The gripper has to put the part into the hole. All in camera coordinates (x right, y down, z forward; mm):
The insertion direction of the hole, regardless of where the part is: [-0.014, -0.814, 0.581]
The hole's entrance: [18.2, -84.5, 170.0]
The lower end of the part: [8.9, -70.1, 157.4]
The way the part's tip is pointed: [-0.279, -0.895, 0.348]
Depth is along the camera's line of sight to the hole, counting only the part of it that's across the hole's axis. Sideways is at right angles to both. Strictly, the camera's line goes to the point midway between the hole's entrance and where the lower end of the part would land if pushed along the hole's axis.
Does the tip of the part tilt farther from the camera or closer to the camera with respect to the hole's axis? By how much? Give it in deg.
16.7° closer

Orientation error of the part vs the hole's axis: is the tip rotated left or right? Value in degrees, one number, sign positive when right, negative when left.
-12.7

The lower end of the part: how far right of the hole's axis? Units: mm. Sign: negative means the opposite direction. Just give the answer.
-9

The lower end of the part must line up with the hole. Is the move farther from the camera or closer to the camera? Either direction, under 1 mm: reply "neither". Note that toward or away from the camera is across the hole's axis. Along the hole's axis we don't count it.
farther
